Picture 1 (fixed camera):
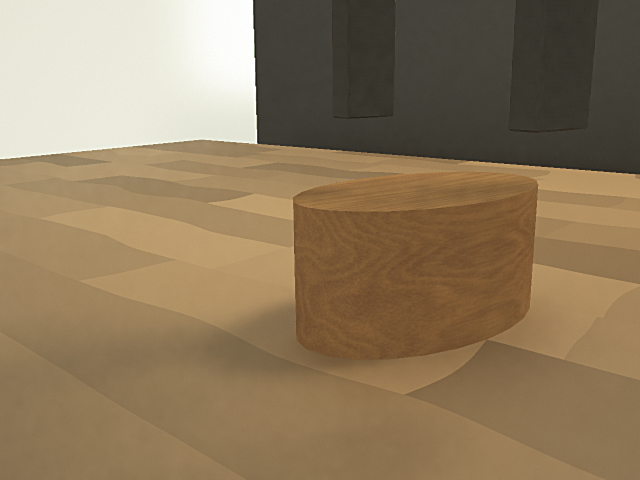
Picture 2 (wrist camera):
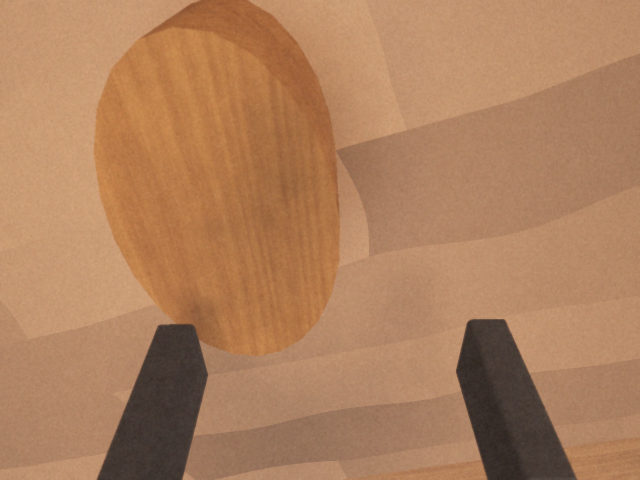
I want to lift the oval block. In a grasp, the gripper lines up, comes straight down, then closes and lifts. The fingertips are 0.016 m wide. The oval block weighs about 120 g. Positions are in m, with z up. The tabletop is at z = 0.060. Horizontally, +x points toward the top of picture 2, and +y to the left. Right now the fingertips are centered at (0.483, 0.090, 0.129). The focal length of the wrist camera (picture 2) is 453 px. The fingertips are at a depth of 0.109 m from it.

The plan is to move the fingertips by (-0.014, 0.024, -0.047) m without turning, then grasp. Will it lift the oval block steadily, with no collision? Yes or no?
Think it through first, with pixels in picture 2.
Open fingertips: (167, 272) and (347, 268)
Their height above the table: 0.022 m
Way in: clear.
The fingers overlap it by 0.022 m from their tips.
Width at the pads: 0.051 m
Once gripped, the pads press on it about 20° from head-on.
Weight: about 120 g
Center of mass: (238, 189), 0.032 m horizontally from the middle of where it's gripped
The pads can hold that.
Answer: Yes
